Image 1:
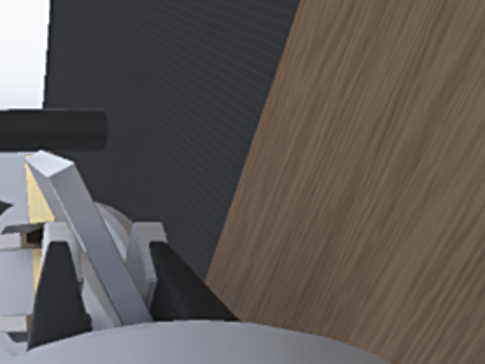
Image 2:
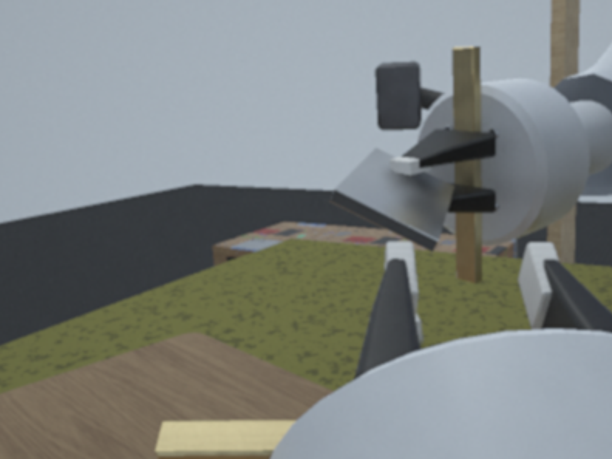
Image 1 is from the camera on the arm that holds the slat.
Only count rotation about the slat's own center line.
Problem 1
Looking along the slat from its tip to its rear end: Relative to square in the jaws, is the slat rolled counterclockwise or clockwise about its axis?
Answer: Clockwise
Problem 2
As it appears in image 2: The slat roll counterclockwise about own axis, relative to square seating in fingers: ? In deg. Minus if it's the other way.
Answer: -28
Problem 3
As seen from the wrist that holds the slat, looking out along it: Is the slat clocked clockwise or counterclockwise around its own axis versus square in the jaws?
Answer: Counterclockwise
